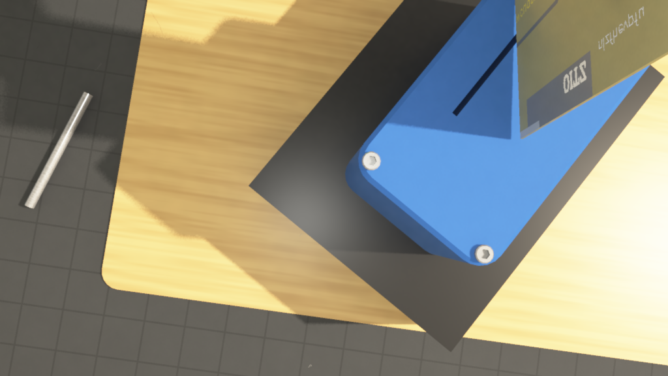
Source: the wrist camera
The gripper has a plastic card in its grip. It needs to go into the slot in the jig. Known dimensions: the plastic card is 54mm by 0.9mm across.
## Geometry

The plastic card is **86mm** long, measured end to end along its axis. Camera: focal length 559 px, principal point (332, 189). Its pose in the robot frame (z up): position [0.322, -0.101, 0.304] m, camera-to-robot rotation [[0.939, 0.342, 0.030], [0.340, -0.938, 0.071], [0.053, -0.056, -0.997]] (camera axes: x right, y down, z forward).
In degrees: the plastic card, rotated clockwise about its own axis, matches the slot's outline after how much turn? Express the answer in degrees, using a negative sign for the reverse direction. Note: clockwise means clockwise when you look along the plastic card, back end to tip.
39
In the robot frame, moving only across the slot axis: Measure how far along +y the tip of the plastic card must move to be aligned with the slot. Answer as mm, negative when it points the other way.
1.2
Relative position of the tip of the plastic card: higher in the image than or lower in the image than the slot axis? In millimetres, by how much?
lower, 2.7 mm
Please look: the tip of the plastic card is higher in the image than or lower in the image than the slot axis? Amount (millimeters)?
lower, 2.7 mm
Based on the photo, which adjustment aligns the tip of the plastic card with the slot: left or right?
left
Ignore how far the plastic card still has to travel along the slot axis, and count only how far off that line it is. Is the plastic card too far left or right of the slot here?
right
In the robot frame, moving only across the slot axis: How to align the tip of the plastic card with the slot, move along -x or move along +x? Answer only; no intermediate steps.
-x
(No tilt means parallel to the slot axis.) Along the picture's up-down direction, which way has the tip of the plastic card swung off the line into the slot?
Downward
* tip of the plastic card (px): (518, 58)
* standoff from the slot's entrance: 1.4 mm
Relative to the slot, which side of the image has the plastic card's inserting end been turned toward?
Right
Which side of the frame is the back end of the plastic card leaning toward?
Left
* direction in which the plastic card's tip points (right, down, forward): [0.01, 0.10, 0.99]
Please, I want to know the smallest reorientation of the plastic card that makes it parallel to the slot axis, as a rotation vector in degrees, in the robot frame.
[1, 4, 0]
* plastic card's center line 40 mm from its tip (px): (567, 7)
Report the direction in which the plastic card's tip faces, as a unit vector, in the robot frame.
[0.07, -0.02, -1.00]
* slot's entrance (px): (505, 52)
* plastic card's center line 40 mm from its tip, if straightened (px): (577, 14)
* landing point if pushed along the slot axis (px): (516, 60)
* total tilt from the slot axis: 4 degrees
